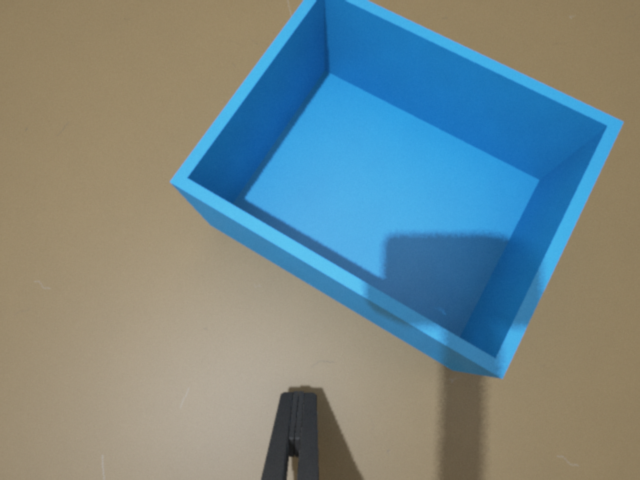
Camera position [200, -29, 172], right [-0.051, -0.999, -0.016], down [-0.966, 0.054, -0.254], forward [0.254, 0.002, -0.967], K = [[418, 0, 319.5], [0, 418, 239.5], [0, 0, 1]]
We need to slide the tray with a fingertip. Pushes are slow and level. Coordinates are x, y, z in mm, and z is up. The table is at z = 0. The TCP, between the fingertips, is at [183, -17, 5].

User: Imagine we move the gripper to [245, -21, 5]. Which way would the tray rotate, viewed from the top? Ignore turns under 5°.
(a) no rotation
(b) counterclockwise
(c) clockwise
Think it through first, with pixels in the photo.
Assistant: The push goes from [299, 399] to [303, 239].
In the photo, it goes mostly up.
The center of mass is at [386, 186]. Projected to the push's height, it's at [382, 198].
The push's line passes left of the center of mass.
Pushing up, left of the center of mass, turns it clockwise.
Answer: c

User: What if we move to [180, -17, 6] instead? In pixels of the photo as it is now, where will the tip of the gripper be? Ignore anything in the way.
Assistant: [299, 408]

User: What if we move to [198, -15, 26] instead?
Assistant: [287, 358]

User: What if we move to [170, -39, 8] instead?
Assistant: [359, 434]
